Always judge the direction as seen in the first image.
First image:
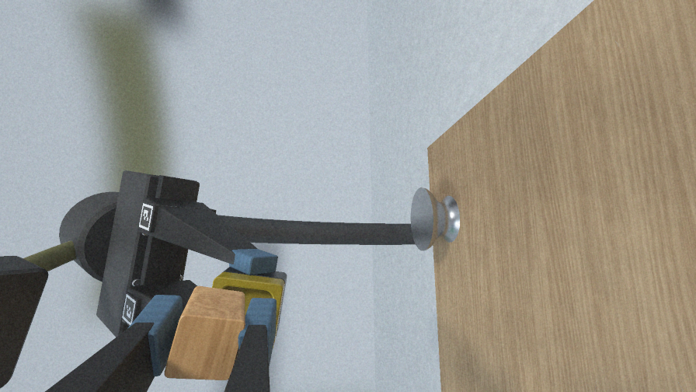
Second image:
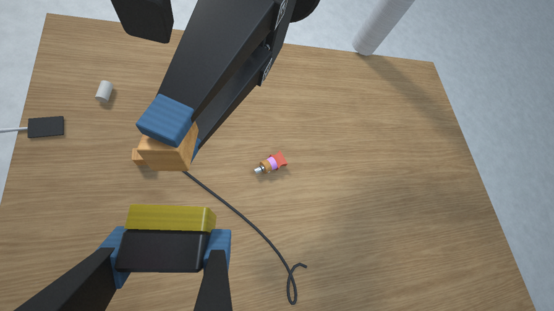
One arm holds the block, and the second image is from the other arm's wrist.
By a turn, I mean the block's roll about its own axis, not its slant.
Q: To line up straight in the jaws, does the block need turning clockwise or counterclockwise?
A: counterclockwise
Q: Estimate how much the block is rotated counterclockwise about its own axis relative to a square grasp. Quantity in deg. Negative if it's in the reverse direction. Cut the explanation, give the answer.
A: -11
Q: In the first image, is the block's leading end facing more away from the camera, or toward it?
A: away
